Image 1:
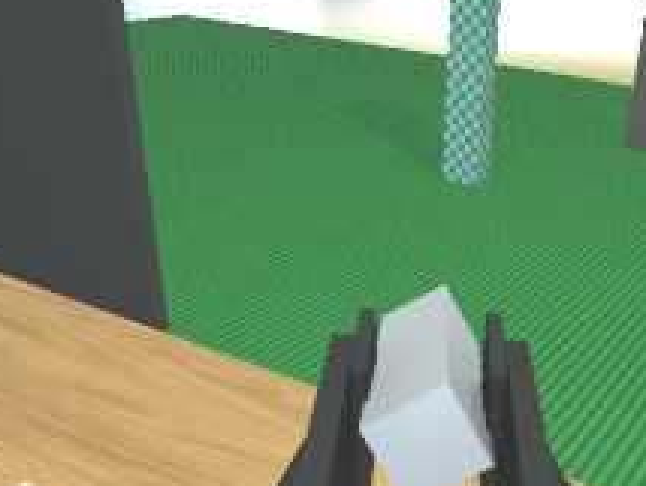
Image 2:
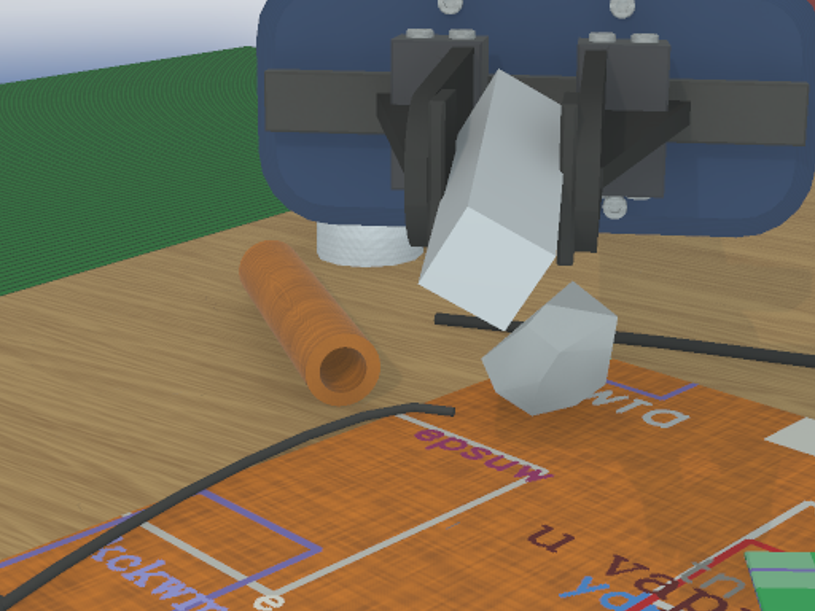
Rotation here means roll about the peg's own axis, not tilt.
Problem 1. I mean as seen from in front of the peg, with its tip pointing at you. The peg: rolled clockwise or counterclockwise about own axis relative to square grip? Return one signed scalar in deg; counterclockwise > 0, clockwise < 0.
-30
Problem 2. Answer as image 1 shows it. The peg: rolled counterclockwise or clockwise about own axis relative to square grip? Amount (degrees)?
30 deg counterclockwise
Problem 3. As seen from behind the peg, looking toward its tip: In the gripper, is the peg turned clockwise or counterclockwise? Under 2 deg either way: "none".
counterclockwise
